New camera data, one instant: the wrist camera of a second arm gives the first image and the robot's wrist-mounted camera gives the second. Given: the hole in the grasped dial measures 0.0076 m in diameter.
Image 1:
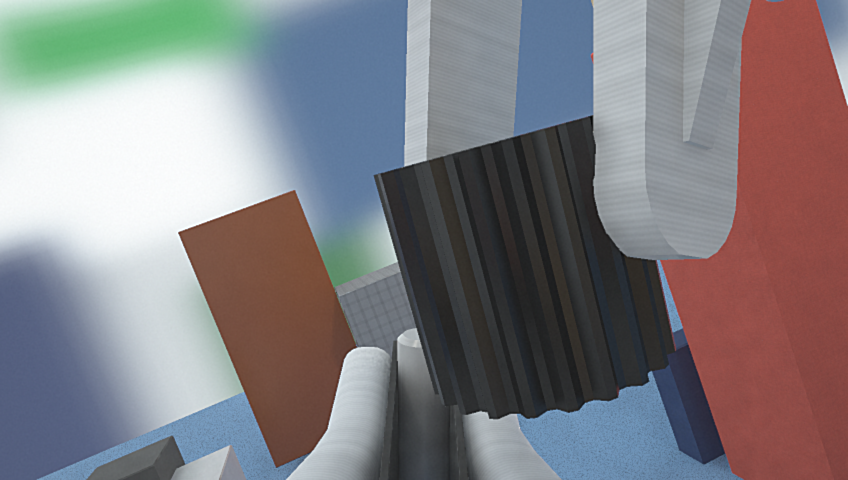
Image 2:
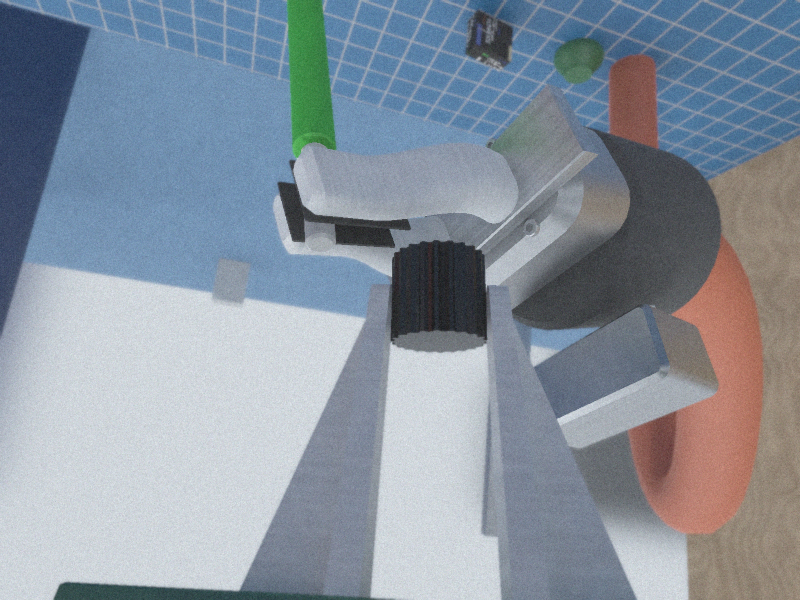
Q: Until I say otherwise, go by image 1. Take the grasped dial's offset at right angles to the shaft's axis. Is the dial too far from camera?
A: No
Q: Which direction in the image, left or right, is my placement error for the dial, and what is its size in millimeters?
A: Right, 13.8 mm
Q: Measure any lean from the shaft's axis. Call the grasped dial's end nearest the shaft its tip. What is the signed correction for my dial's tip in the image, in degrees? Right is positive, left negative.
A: -15°
